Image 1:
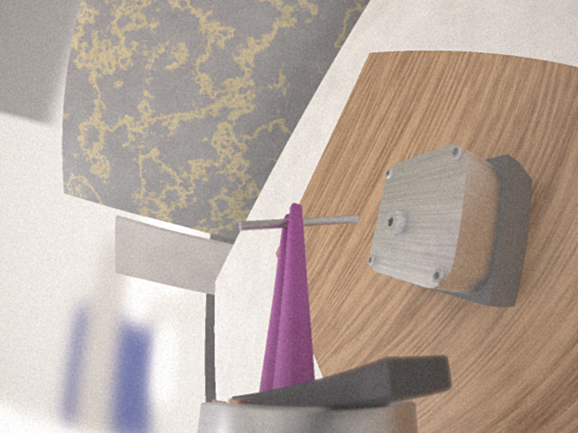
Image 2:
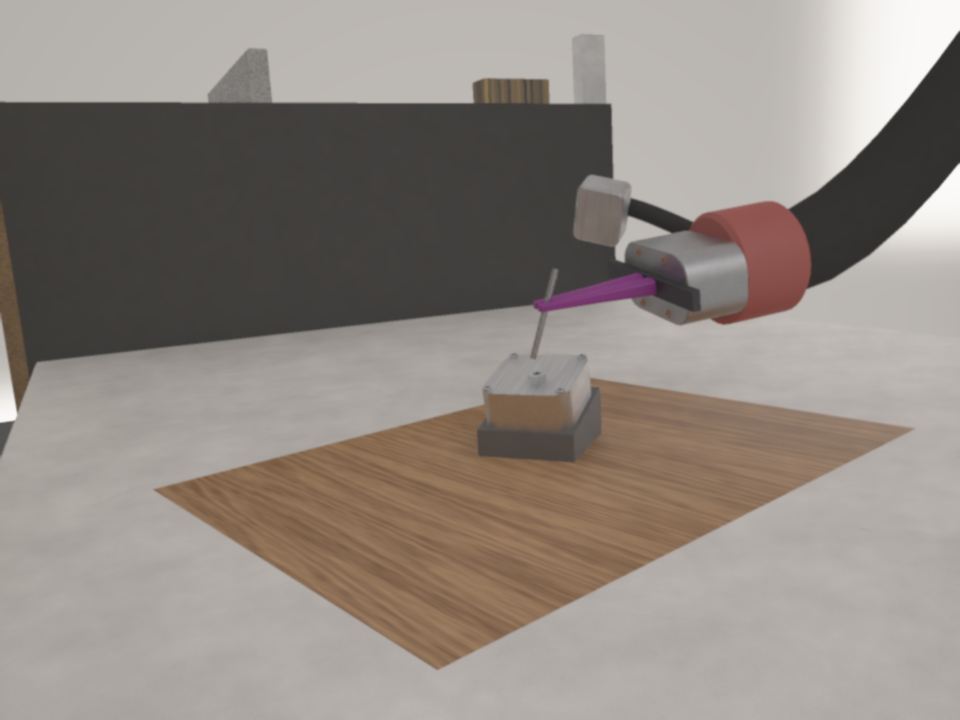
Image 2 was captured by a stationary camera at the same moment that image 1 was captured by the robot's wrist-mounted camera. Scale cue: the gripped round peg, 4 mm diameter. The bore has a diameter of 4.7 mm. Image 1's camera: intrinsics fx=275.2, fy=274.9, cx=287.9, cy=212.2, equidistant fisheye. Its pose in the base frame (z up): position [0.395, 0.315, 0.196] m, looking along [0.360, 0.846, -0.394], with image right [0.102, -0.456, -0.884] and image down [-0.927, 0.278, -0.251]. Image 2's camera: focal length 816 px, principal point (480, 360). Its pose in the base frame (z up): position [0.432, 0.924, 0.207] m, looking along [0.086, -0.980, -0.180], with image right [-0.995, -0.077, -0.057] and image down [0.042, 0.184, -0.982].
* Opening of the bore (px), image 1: (390, 221)
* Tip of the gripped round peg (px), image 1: (356, 218)
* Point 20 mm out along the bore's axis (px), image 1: (354, 211)
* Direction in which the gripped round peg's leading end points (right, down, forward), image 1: [0.90, -0.04, 0.42]
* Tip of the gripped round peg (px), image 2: (532, 358)
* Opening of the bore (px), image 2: (536, 373)
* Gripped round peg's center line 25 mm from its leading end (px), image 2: (542, 320)
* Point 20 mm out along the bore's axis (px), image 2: (533, 345)
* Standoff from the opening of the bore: 14.6 mm
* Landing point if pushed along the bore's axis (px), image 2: (535, 379)
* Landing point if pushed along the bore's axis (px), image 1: (380, 225)

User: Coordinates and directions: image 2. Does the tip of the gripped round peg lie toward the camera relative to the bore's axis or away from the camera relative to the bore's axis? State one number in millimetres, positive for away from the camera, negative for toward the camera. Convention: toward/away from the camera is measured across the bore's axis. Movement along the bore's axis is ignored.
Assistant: -8.9

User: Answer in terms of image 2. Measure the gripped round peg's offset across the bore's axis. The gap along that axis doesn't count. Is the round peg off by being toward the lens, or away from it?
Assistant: Toward the lens, 8.9 mm.

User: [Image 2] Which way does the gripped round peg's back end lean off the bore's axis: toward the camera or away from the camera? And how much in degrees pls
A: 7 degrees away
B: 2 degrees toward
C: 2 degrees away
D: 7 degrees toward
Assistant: A

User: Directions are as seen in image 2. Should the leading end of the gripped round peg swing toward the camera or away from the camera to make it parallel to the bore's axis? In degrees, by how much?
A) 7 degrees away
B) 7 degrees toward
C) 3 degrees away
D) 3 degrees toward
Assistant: A

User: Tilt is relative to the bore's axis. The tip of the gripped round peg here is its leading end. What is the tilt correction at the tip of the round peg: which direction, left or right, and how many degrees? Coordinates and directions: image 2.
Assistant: Right, 21°

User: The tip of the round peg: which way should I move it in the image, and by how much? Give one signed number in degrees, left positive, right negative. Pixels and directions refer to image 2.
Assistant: -21°

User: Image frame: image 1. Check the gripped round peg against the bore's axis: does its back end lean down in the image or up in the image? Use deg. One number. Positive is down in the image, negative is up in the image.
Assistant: 15

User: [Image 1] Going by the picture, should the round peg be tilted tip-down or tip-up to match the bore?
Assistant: tip-down
